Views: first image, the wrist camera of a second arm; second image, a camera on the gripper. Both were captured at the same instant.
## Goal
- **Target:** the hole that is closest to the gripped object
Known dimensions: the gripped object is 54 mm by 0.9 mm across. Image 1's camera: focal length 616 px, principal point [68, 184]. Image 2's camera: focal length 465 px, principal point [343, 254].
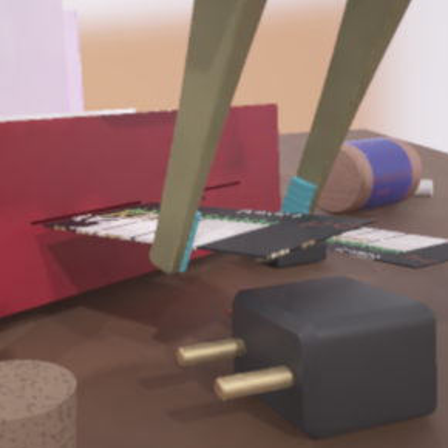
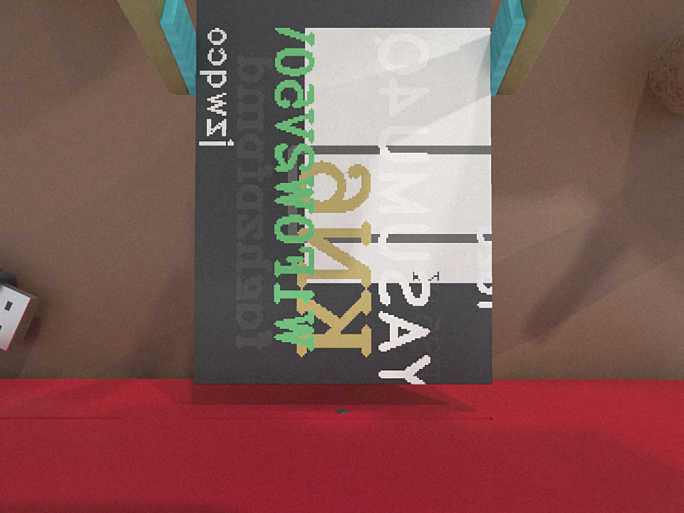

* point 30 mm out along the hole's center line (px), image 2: [342, 252]
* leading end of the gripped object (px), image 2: [343, 384]
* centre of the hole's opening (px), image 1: [90, 212]
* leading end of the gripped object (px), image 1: [101, 213]
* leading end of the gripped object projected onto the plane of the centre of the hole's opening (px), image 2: [343, 418]
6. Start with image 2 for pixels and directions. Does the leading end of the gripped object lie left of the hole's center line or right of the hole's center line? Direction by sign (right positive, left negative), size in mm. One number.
0.2
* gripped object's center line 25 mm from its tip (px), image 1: [151, 219]
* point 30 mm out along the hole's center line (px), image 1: [149, 218]
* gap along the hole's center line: 6.2 mm
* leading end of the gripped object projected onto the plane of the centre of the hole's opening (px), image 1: [89, 212]
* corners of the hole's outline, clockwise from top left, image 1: [33, 221], [139, 200], [139, 204], [33, 225]
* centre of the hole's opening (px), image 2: [342, 418]
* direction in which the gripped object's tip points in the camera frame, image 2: [0.00, 1.00, -0.02]
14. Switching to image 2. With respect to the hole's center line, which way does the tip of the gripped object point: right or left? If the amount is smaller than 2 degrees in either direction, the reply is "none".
none
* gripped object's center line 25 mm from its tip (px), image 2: [343, 246]
